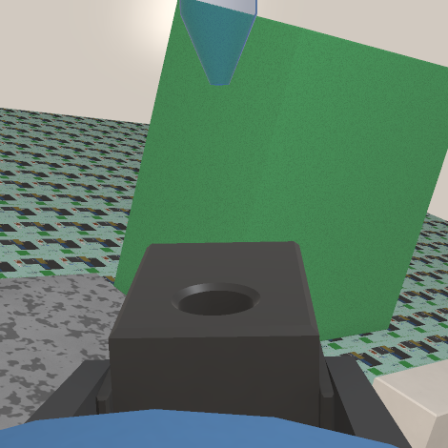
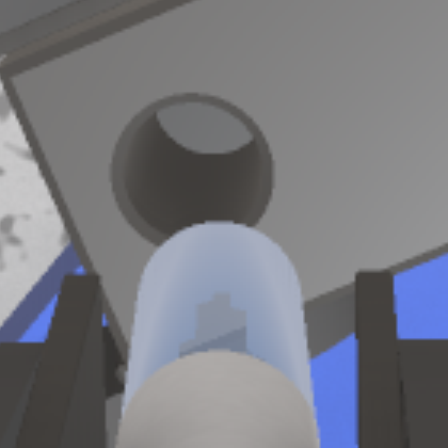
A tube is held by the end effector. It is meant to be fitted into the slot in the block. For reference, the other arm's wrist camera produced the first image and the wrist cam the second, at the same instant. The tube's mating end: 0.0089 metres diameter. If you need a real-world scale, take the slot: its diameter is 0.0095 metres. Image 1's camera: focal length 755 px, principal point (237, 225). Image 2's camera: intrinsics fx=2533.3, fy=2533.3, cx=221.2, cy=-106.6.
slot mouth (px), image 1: (215, 298)
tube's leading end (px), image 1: (219, 84)
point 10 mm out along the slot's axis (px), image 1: (213, 220)
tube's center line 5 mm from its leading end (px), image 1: (219, 40)
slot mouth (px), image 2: (192, 174)
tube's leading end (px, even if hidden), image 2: (219, 266)
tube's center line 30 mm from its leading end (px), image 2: (218, 425)
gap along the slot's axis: 26 mm
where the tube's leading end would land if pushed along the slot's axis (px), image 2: (235, 173)
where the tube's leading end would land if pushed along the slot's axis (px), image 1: (225, 290)
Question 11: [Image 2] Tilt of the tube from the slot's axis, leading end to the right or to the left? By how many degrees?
left, 2 degrees
